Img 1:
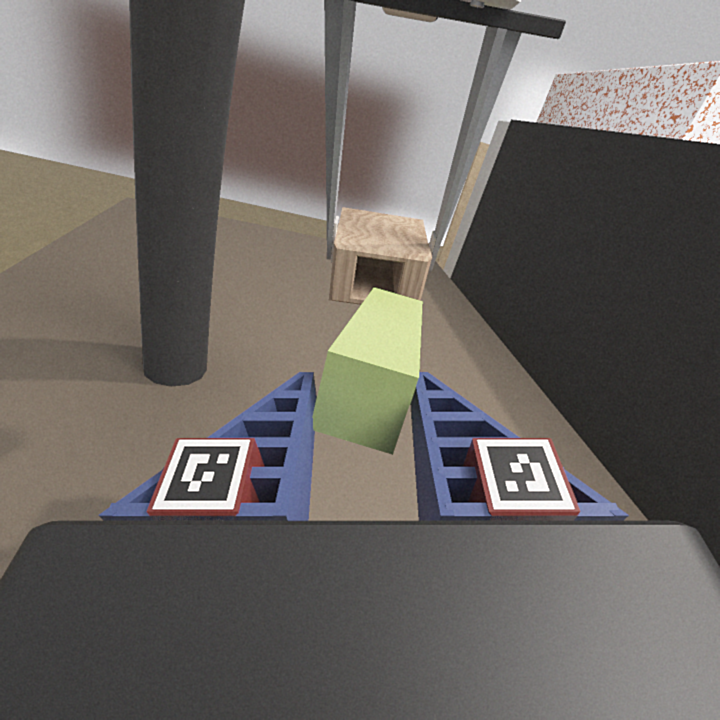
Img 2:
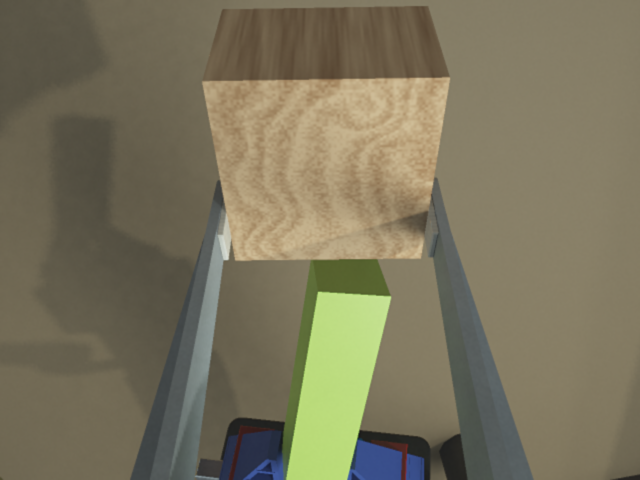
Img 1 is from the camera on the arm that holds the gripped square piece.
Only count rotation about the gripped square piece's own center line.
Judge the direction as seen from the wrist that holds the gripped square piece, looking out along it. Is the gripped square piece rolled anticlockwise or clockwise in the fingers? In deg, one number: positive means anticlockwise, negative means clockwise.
-14

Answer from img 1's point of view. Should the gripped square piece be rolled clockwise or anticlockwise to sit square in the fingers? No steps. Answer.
anticlockwise

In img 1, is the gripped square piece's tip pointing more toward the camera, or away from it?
away

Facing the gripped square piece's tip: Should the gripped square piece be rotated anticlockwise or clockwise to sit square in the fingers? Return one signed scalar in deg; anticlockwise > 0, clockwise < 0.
-14

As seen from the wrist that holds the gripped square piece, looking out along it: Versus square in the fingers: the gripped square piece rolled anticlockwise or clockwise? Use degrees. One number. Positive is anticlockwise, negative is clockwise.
-14
